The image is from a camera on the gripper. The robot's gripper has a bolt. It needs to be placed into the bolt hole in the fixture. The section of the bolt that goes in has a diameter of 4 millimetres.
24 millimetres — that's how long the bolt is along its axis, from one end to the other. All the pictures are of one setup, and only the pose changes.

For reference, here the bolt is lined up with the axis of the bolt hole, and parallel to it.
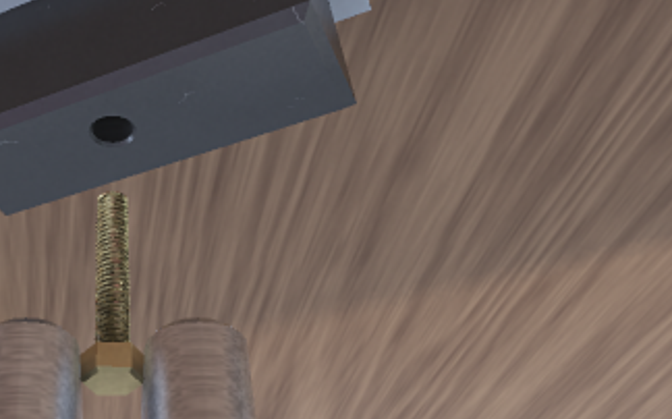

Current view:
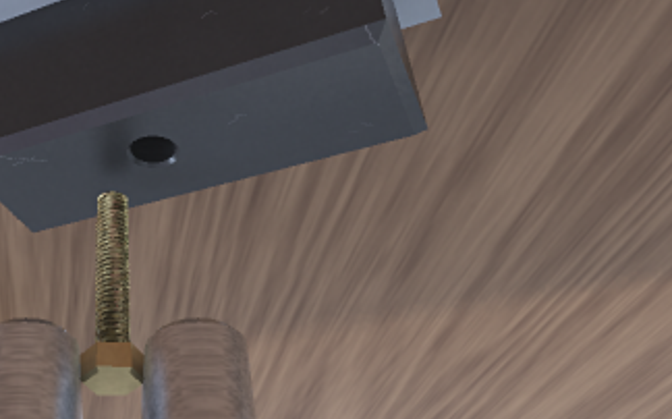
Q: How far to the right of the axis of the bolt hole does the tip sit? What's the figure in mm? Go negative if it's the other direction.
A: -4.9

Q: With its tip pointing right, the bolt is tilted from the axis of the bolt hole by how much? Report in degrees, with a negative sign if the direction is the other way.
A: -2
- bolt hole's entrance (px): (153, 152)

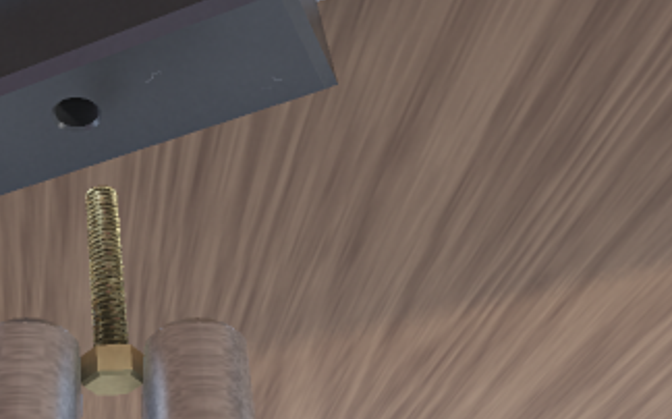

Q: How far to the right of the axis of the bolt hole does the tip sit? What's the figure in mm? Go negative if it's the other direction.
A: 3.3

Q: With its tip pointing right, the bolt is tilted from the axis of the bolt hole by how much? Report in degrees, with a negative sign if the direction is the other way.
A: -4
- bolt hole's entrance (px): (76, 115)

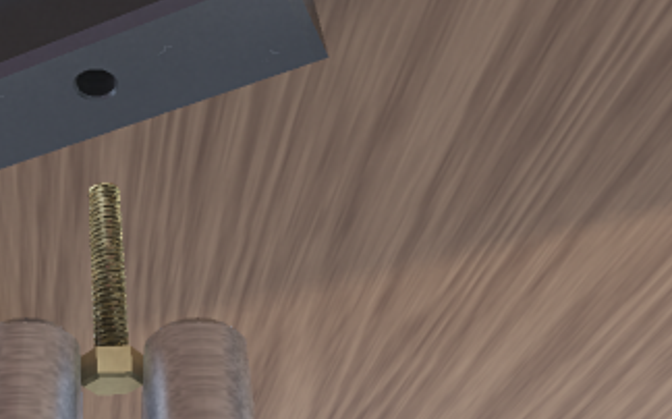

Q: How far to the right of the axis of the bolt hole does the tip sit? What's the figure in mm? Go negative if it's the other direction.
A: 1.3

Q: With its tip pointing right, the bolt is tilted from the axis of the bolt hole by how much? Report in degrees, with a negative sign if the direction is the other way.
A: -3
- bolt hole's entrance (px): (95, 85)

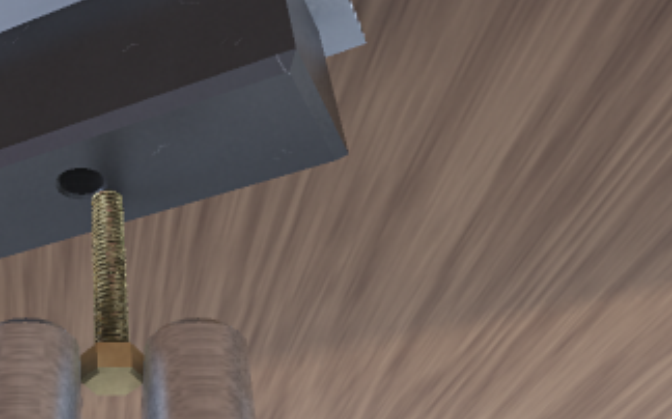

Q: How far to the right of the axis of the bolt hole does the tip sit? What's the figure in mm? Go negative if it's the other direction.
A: 3.3

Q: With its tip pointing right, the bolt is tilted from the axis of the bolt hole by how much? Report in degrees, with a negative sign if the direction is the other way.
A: -2
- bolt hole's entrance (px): (81, 184)

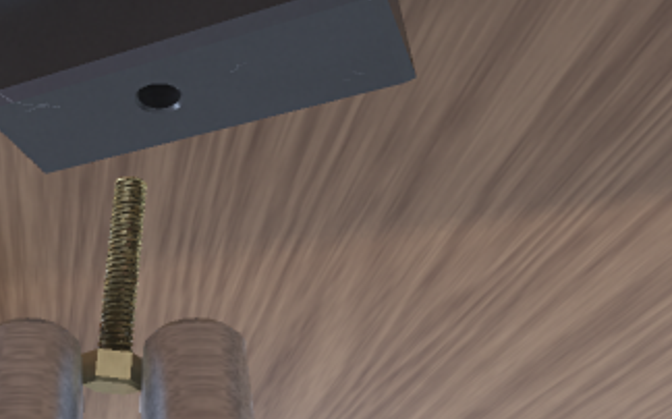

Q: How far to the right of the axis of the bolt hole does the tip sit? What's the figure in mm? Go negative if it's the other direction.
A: -3.3

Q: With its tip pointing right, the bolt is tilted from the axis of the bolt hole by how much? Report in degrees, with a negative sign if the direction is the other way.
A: 4
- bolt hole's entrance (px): (159, 98)
